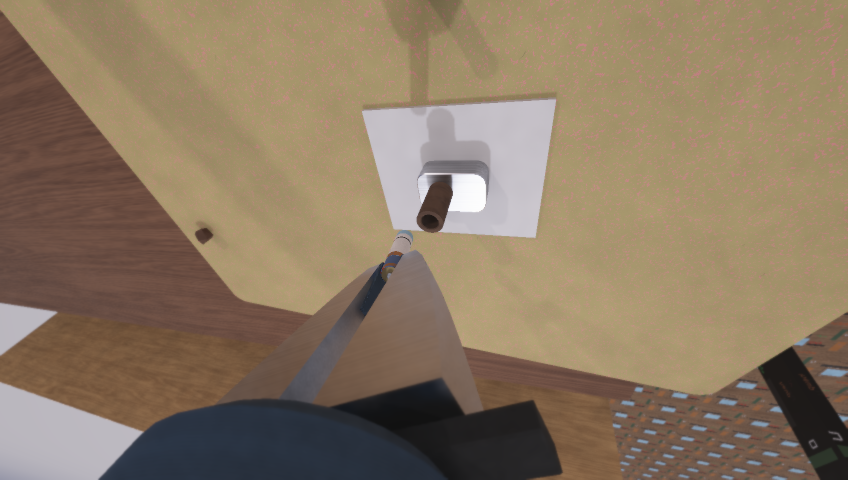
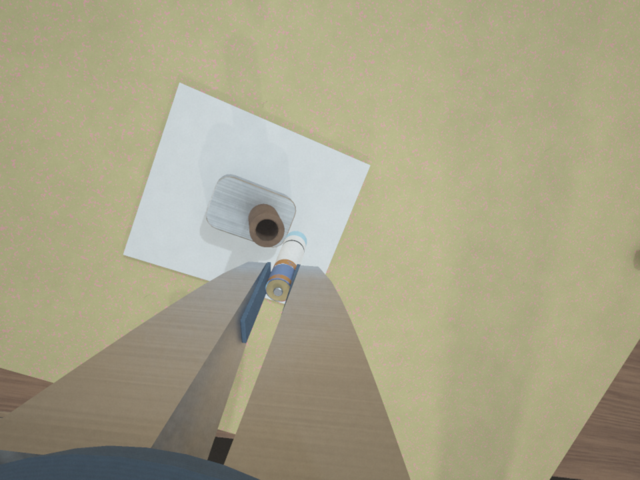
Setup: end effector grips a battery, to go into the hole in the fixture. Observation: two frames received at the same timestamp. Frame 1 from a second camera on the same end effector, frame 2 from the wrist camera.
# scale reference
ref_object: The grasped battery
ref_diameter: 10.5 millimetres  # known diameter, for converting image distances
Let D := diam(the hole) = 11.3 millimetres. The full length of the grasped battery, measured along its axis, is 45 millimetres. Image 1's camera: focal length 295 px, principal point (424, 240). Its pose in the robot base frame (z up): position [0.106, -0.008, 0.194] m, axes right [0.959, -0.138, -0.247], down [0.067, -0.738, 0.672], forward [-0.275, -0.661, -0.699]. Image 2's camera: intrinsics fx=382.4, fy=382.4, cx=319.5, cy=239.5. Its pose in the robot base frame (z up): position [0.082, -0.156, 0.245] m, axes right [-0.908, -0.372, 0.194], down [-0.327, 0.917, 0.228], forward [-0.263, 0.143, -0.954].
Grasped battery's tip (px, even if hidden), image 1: (404, 237)
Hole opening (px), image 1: (429, 222)
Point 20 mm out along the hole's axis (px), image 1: (421, 243)
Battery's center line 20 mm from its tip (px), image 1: (399, 252)
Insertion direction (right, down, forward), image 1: [0.25, -0.67, 0.70]
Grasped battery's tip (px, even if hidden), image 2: (296, 240)
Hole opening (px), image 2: (267, 230)
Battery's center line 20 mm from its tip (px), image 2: (289, 260)
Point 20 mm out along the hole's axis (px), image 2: (269, 239)
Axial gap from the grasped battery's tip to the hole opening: 13.1 mm
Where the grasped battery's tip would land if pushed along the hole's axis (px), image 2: (292, 234)
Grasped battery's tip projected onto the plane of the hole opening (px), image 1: (410, 224)

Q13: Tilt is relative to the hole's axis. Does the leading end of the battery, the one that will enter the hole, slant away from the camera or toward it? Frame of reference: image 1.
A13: away

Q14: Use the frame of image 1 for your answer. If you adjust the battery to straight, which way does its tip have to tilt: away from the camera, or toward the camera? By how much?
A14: Toward the camera, 20 degrees

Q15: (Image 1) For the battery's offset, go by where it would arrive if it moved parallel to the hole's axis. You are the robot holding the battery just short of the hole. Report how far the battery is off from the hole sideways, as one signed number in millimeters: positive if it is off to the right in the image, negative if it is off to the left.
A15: -10.8 mm

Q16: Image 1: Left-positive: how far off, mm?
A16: 10.8 mm

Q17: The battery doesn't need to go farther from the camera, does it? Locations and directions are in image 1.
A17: No, it doesn't.

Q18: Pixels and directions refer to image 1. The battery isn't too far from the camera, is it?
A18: Yes, it is.

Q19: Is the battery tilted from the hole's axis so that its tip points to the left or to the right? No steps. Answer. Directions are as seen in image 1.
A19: Left

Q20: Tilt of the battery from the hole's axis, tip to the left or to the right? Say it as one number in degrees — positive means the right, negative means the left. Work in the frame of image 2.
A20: 16
